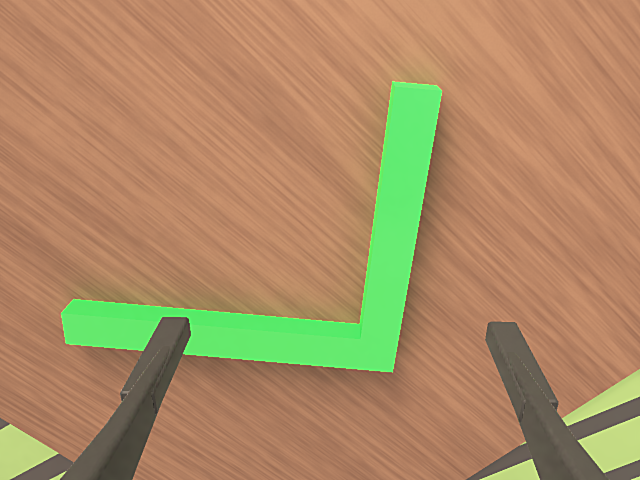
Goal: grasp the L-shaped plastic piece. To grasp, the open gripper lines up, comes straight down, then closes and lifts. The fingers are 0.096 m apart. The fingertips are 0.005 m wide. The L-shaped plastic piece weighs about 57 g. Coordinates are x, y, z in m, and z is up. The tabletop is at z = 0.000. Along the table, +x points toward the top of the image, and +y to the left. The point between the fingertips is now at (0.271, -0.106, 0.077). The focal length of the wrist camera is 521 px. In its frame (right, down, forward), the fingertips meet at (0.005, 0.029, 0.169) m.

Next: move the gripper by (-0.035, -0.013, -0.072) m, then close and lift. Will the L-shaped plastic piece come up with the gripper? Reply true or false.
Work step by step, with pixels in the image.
Open fingertips: (263, 301) and (464, 304)
Their height above the table: 0.005 m
Way in: clear.
The fingers overlap it by 0.007 m from their tips.
Width at the pads: 0.018 m
Once gripped, the pads press on it about 5° from head-on.
Weight: about 57 g
Center of mass: (296, 291), 0.042 m horizontally from the middle of where it's gripped
The pads can hold that.
Answer: true
